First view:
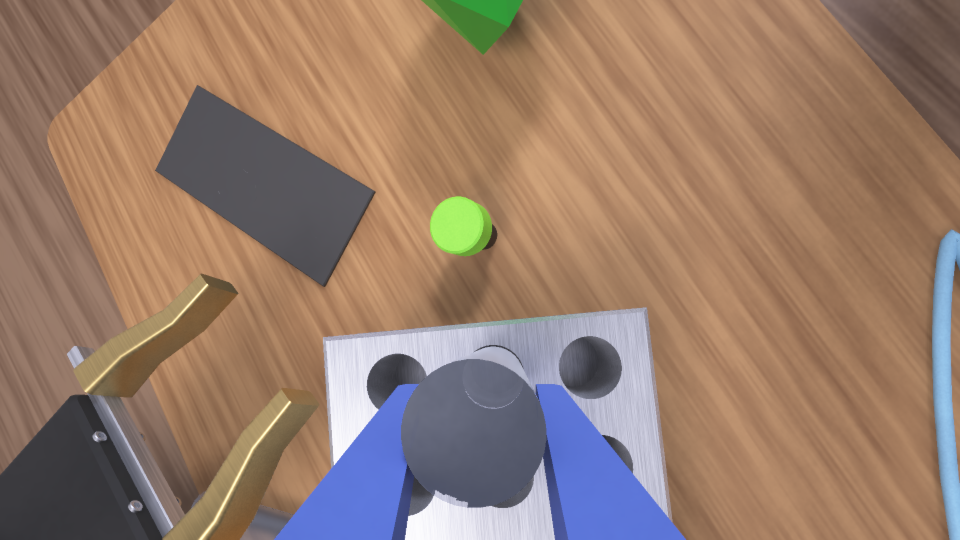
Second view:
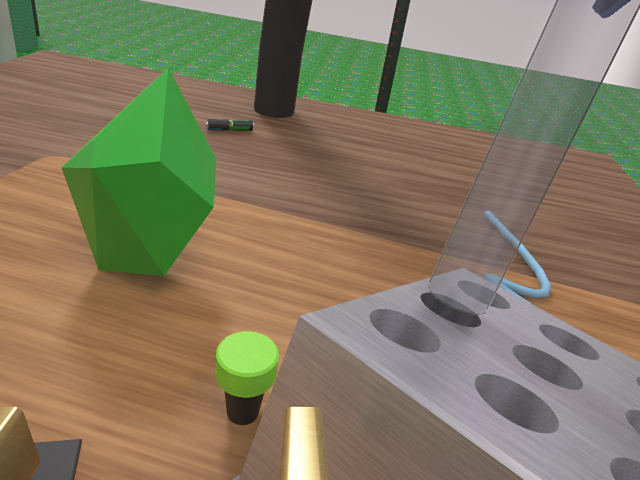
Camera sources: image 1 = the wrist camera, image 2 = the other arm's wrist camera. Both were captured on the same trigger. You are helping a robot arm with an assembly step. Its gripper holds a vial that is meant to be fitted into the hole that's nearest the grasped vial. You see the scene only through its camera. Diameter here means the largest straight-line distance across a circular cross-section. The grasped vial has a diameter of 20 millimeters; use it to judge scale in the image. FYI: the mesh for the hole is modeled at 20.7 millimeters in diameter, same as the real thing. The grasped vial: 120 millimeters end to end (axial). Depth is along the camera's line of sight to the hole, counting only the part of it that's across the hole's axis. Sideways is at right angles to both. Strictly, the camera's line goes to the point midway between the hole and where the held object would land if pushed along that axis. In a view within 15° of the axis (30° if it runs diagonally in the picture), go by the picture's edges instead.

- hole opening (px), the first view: (493, 376)
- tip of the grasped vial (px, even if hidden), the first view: (493, 377)
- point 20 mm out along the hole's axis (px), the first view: (491, 380)
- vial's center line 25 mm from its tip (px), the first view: (491, 382)
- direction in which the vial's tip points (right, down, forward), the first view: [0.04, 0.11, 0.99]
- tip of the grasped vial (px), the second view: (455, 299)
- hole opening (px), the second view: (450, 309)
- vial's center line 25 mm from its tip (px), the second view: (489, 229)
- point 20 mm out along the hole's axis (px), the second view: (476, 254)
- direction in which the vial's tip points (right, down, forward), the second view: [-0.33, 0.89, 0.31]
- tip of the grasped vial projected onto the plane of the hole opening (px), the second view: (451, 309)
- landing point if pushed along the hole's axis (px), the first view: (493, 376)
